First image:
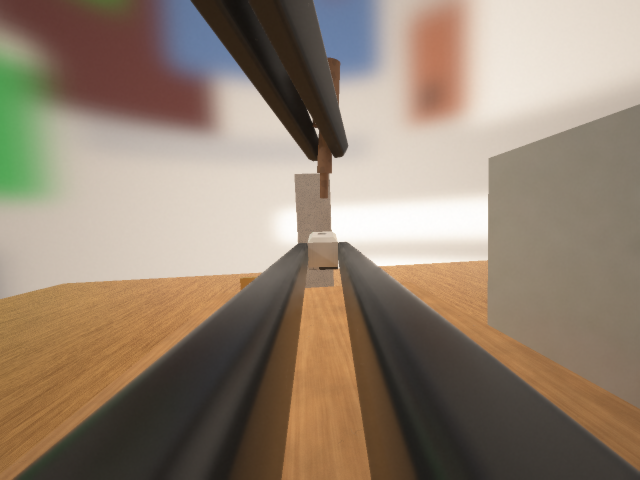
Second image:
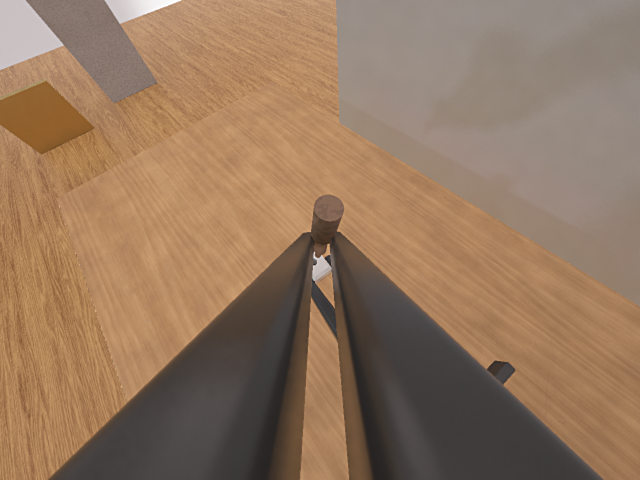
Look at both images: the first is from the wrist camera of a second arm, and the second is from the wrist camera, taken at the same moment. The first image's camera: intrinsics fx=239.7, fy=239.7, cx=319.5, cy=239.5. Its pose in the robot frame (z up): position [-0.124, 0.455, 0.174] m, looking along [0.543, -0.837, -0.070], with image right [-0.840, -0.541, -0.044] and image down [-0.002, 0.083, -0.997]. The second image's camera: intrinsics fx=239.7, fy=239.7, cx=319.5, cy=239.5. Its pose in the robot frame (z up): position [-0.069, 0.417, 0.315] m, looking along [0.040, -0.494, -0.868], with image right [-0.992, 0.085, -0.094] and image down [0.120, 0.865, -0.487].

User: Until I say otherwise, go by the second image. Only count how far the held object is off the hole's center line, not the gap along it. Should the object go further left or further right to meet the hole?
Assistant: left

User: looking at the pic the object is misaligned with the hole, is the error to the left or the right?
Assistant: to the right

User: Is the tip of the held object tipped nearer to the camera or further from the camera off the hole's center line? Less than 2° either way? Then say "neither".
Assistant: neither

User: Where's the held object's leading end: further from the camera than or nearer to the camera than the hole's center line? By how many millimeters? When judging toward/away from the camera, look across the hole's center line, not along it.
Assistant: Nearer, 0.6 mm

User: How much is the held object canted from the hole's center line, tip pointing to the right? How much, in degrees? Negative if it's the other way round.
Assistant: -3
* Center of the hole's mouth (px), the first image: (321, 233)
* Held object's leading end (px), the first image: (323, 198)
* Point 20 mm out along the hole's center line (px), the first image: (320, 194)
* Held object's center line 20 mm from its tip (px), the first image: (324, 155)
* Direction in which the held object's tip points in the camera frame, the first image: [-0.02, 0.96, 0.28]
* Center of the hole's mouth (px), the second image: (313, 262)
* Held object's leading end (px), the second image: (317, 254)
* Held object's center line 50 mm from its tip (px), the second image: (327, 216)
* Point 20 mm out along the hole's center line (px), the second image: (314, 252)
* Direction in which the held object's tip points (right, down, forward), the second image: [-0.08, 0.37, 0.92]
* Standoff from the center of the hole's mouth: 18.3 mm
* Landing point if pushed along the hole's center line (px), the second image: (317, 263)
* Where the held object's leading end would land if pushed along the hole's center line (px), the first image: (324, 234)

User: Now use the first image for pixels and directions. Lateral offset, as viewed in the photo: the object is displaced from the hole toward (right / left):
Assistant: Right

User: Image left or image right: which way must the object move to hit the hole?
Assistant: Image left
